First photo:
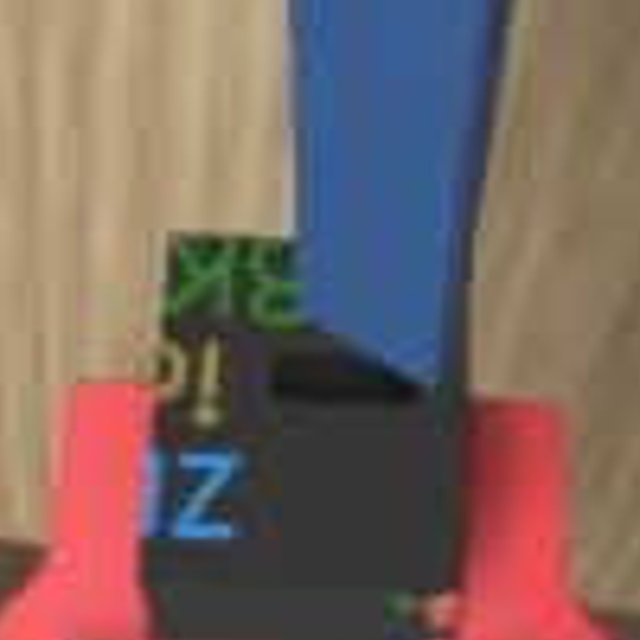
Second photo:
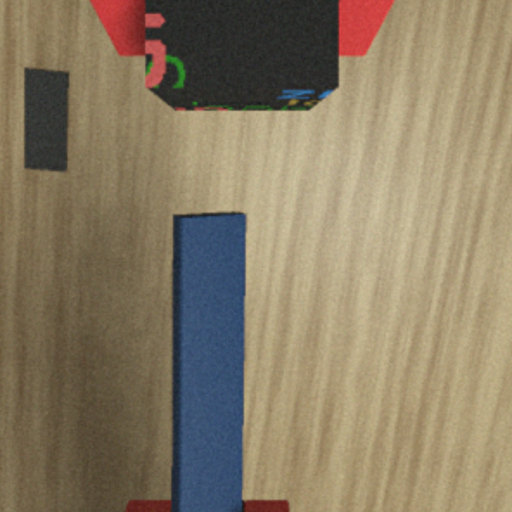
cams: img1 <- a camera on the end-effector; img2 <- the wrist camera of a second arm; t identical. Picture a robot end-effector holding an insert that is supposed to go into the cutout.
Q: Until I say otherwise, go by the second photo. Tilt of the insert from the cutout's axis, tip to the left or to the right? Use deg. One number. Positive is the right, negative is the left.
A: 1
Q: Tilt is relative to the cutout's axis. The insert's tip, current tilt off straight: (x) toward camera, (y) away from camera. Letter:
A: x
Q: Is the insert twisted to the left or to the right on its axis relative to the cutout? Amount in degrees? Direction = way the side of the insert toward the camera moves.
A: right, 30 degrees
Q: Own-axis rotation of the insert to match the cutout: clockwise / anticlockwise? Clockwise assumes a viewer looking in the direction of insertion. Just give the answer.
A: anticlockwise
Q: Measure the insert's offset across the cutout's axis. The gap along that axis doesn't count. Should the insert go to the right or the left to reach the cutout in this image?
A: The right
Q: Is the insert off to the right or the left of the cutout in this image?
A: The left
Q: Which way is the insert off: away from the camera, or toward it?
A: toward
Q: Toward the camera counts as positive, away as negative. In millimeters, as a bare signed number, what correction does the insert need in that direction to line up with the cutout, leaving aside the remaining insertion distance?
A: -4
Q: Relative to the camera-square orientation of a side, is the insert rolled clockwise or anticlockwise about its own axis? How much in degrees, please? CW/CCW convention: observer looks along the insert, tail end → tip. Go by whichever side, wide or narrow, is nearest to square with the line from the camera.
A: clockwise, 26 degrees
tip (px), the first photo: (377, 327)
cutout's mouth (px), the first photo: (346, 378)
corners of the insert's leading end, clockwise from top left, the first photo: (324, 265), (462, 345), (431, 390), (292, 309)
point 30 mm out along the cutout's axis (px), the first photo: (345, 245)
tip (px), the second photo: (210, 214)
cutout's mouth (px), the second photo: (225, 103)
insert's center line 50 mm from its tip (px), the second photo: (207, 457)
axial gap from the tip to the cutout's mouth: 22 mm
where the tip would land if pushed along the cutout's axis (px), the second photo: (209, 100)
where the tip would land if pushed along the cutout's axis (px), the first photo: (374, 418)
